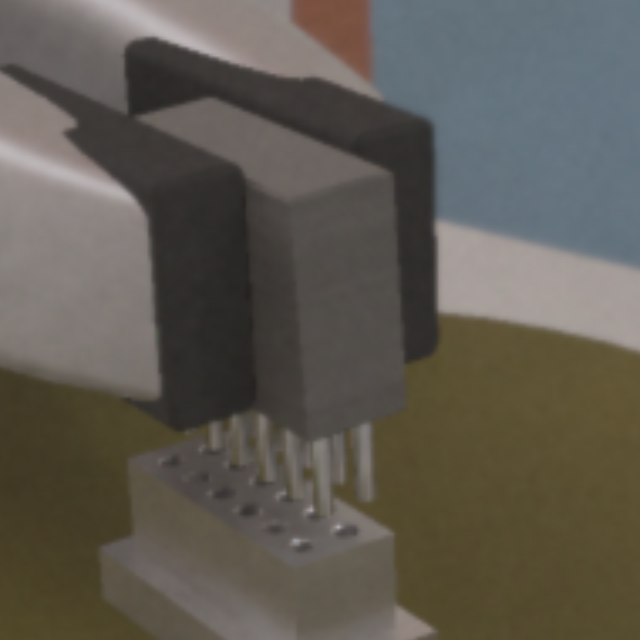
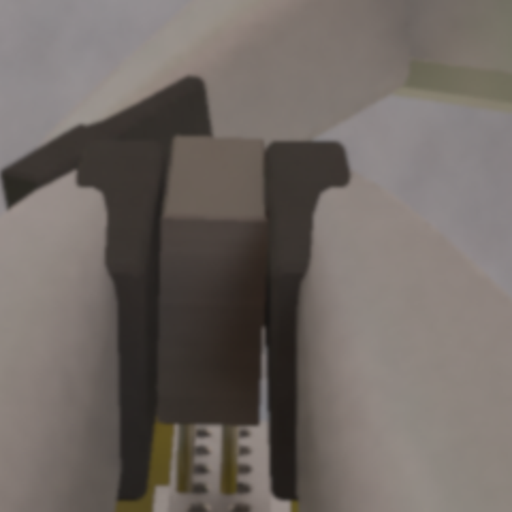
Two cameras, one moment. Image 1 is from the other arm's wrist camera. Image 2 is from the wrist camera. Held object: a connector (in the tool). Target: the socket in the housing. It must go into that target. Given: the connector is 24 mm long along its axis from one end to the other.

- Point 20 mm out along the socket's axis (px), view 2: x=219, y=254
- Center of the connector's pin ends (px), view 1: x=276, y=462
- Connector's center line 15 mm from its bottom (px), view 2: x=213, y=274
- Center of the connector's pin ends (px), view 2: x=208, y=441
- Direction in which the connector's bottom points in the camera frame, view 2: [-0.04, 0.97, 0.25]

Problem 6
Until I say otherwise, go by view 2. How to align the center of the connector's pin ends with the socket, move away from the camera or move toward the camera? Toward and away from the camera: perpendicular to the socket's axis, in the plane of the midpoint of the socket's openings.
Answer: Toward

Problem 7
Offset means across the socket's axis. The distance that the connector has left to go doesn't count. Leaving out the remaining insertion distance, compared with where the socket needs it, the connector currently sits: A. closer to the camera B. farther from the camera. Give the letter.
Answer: B
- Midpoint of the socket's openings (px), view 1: x=256, y=494

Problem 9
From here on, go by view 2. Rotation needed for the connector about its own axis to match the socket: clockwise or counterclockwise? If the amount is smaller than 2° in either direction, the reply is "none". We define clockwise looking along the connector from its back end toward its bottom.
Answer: none

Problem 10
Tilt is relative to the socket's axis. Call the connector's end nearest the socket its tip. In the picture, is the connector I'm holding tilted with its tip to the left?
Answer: Yes

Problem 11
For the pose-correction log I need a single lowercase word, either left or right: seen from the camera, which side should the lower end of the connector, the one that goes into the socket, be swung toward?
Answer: right
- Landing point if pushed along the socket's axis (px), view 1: x=277, y=497
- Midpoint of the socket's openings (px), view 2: x=220, y=478
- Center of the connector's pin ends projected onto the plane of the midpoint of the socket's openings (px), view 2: x=208, y=471
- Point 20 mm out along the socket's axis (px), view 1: x=241, y=232

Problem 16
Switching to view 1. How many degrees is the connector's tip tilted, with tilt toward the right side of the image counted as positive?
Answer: 2°

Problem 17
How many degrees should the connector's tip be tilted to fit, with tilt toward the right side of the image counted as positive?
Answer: -2°

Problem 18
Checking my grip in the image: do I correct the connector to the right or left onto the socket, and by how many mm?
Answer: Left, 1.5 mm

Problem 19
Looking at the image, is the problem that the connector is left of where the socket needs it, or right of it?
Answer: It's right of it.
